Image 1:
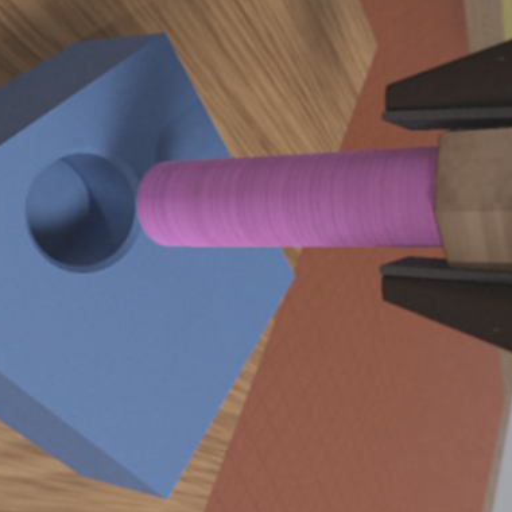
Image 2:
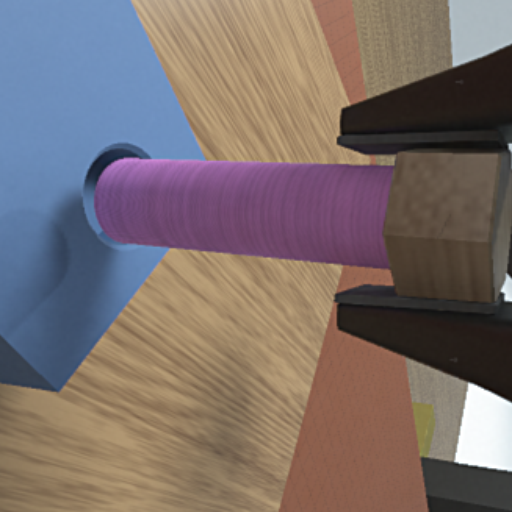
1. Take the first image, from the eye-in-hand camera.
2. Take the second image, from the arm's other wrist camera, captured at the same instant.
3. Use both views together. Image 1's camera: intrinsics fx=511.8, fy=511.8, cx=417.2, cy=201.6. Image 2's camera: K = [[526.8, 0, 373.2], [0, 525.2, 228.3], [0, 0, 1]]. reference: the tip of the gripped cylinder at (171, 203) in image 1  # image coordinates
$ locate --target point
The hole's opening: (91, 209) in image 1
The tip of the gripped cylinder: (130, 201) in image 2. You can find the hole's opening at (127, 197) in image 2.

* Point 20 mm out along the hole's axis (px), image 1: (167, 212)
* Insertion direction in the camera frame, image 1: [-0.94, -0.02, 0.33]
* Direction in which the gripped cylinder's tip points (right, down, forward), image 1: [-0.95, 0.02, 0.30]
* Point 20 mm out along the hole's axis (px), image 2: (197, 197)
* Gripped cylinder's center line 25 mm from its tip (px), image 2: (227, 207)
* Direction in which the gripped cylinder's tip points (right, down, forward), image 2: [-0.93, -0.07, 0.35]
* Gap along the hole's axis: 10.5 mm
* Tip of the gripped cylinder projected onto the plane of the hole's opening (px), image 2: (92, 200)
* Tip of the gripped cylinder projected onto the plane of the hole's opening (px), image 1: (134, 202)

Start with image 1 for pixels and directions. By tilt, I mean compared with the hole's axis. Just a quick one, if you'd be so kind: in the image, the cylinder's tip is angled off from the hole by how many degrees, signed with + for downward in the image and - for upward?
+3°

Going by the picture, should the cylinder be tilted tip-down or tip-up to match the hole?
tip-up

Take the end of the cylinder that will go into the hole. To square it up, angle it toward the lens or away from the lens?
Away from the lens

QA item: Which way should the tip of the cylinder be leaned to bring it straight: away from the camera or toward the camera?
The tip should be leaned 2° away from the camera.

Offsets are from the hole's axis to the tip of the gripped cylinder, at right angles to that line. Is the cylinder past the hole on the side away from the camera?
Yes

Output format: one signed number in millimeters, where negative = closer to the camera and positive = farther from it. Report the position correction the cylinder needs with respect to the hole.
-10.3

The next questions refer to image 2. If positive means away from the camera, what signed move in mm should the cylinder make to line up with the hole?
+10.4 mm

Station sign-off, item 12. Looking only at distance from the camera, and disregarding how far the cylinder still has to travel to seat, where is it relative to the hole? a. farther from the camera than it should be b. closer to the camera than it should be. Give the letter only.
b
